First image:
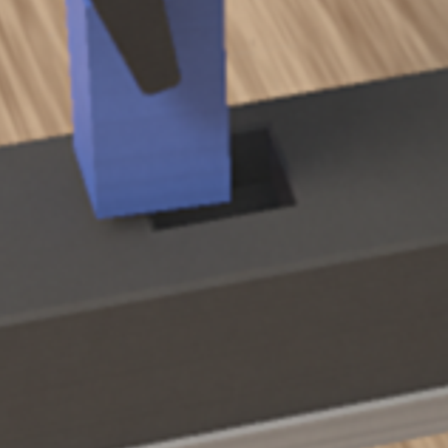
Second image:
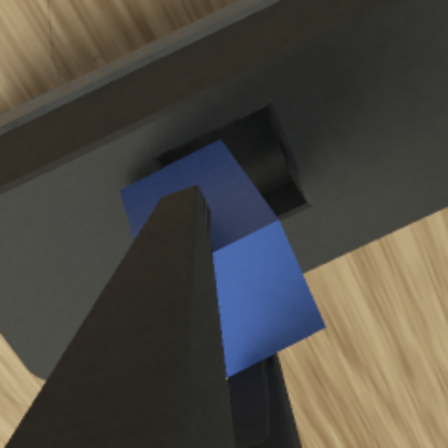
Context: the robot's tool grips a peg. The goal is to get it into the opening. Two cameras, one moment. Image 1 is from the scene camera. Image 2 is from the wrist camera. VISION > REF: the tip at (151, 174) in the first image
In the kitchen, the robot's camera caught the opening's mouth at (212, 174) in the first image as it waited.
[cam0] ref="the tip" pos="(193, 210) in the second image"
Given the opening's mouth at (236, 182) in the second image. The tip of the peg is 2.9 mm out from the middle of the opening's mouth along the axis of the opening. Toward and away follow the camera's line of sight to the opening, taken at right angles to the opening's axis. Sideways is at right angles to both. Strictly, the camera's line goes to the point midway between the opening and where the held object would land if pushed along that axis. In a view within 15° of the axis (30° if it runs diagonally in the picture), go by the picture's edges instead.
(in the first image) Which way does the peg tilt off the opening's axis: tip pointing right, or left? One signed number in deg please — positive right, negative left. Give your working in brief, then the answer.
Tip at (151, 174)
10 mm back along its center line: (149, 130)
If it were straight, that would be at (146, 131)
The difference has a component of 2.6 px right
At about 5.21 px/mm, that's 2.6 / 5.21 = 0.5 mm
Its tail end leans asin(0.5 / 10) = 3° that way, so its tip points left
=> -3
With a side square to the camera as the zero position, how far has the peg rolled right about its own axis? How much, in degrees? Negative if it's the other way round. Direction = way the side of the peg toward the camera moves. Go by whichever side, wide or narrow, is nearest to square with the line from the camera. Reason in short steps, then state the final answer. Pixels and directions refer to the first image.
Across its tip, its midline runs from (85, 182) to (216, 165)
Square to the camera, that would run from (84, 177) to (217, 171)
So it's rolled about 9° right
=> 9
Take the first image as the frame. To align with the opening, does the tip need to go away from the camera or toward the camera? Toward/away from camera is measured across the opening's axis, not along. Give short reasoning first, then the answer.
The first image: tip at (151, 174), opening at (212, 174)
The second image: tip at (193, 210), opening at (236, 182)
Let g be the gap along the axis, d the offset away from the first image's camera, and s the offset to the right in the first image
s ≈ -11.8 mm
In the first image it looks 1.2 mm out along the axis: 0.82 g + 0.58 d + 0.01 s = 1.2
In the second image it looks 1.3 mm out along the axis: 0.46 g - 0.87 d + 0.15 s = 1.3
Solving: g = 3.0 mm, d = -1.9 mm
=> away
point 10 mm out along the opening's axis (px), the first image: (208, 132)
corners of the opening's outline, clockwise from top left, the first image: (128, 147), (266, 123), (298, 202), (155, 228)
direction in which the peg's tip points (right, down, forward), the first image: [0.00, 0.84, 0.55]
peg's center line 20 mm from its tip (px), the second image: (211, 246)
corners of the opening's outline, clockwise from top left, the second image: (158, 159), (269, 107), (308, 204), (206, 252)
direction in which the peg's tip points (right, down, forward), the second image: [-0.22, -0.43, 0.88]
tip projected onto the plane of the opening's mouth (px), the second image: (191, 204)
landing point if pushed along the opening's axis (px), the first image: (152, 186)
